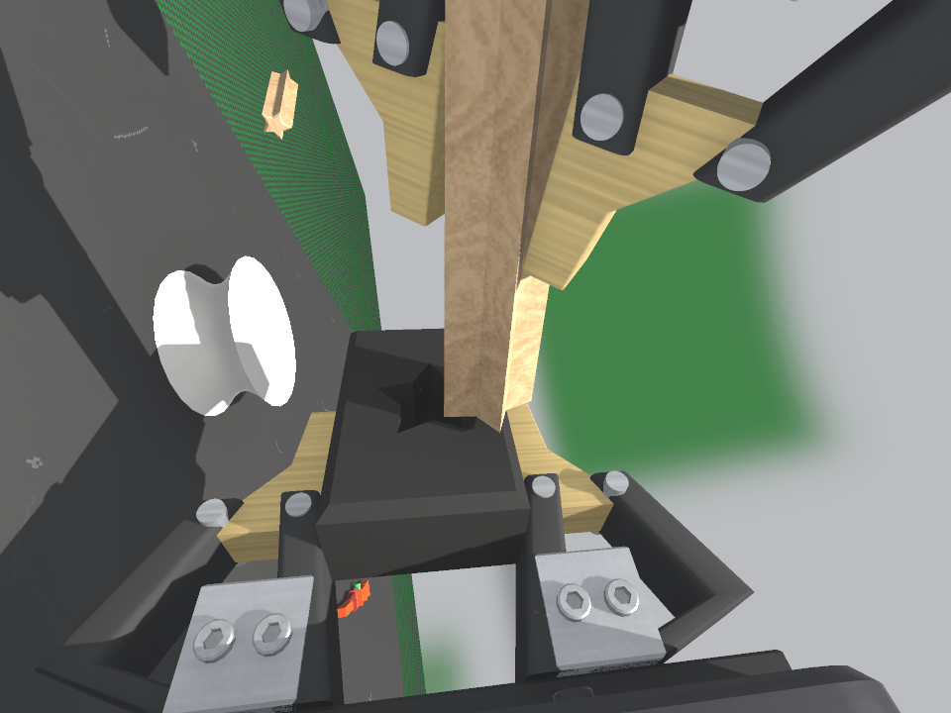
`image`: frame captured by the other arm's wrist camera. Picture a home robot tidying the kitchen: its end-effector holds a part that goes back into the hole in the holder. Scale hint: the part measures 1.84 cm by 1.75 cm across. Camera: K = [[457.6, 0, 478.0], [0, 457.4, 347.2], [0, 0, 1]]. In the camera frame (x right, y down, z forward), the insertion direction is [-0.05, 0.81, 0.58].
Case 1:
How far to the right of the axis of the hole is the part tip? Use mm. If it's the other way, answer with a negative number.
+11.0
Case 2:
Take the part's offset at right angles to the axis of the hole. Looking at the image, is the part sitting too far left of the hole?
No
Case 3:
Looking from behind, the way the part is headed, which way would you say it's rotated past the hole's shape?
Clockwise.
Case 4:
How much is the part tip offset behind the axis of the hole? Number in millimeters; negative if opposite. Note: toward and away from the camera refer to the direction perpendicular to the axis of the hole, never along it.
-2.9
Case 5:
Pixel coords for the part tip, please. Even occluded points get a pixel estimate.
(483, 402)
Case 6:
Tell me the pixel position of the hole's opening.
(431, 397)
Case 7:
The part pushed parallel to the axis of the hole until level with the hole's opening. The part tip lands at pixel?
(483, 408)
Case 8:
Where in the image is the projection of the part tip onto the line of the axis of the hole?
(431, 392)
